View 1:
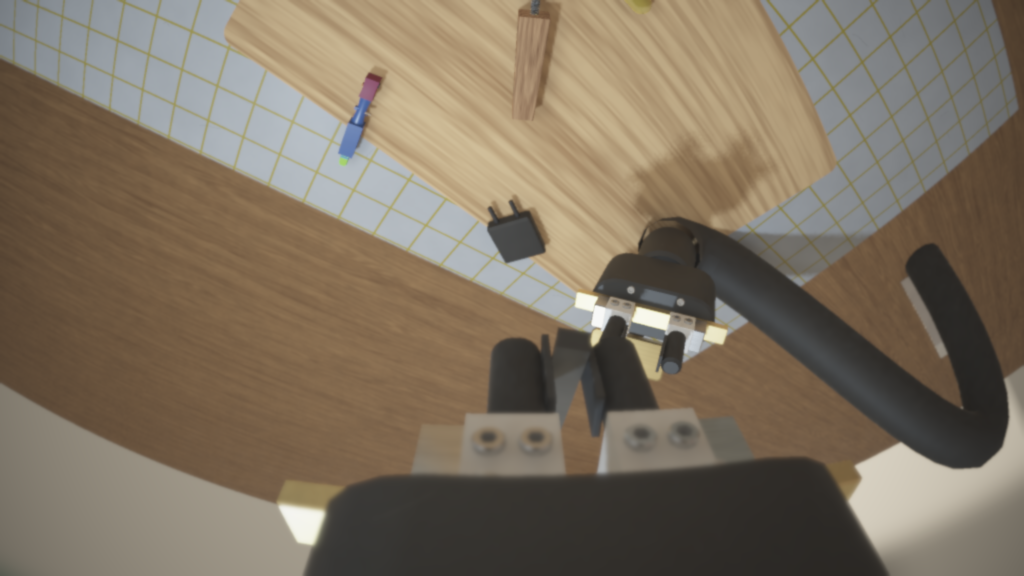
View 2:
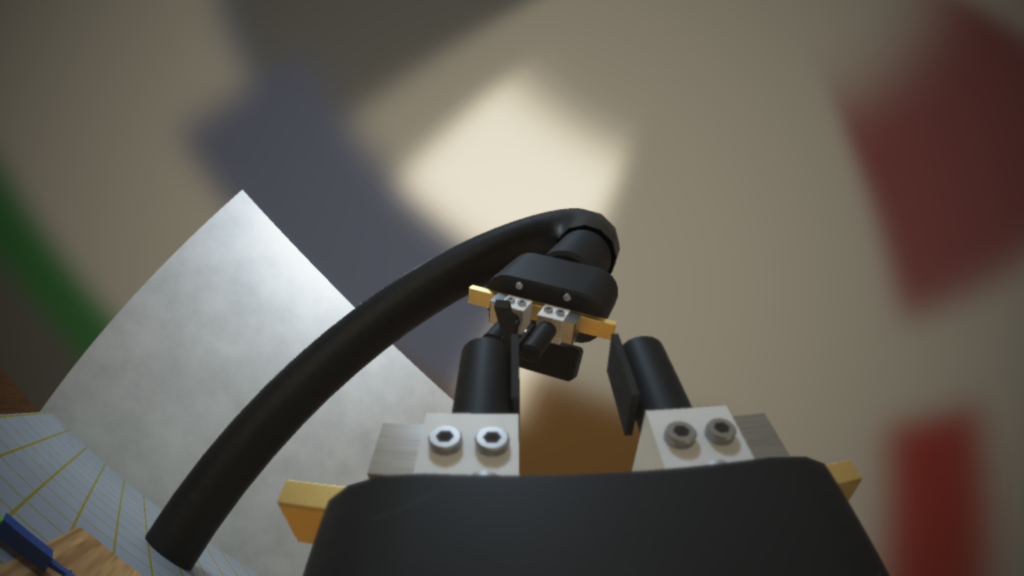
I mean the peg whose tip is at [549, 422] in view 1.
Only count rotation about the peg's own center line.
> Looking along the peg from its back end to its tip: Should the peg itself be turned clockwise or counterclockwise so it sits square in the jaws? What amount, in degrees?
Counterclockwise, 10 deg
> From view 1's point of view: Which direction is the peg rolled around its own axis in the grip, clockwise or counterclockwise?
Clockwise
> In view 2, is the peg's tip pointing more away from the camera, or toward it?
Toward
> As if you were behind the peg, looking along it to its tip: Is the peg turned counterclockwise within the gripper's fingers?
No
